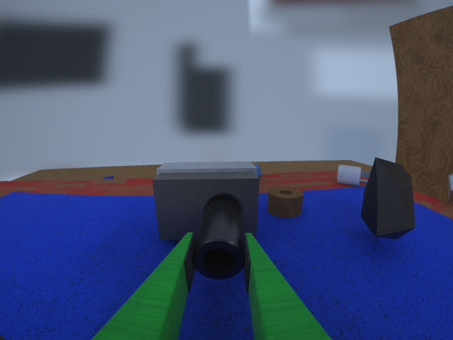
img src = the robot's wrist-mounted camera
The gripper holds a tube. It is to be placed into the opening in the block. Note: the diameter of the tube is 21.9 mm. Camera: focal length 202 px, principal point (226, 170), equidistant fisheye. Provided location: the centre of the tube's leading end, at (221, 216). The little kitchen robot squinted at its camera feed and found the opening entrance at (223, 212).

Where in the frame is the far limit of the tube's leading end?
(223, 231)

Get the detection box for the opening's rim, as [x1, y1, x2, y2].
[206, 195, 240, 227]

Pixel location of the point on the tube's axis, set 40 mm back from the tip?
(219, 253)

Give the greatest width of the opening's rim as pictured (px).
35 px

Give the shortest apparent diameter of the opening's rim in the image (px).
32 px

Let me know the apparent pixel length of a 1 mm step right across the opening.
1.6

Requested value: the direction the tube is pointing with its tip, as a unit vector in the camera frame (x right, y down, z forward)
[0.00, -0.20, 0.98]

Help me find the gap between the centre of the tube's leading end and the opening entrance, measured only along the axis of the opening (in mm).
3.2 mm

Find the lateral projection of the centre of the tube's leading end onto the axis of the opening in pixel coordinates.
(223, 214)

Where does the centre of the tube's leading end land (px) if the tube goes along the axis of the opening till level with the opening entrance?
(220, 214)

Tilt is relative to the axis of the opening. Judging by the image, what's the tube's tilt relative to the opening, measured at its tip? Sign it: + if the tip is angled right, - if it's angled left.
4°

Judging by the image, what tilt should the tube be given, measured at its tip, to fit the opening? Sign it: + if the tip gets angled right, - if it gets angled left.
-4°

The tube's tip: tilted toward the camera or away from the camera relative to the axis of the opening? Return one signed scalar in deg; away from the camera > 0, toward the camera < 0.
1

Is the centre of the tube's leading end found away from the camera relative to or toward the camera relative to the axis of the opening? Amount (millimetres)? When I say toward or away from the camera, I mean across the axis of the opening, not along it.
away, 1.0 mm
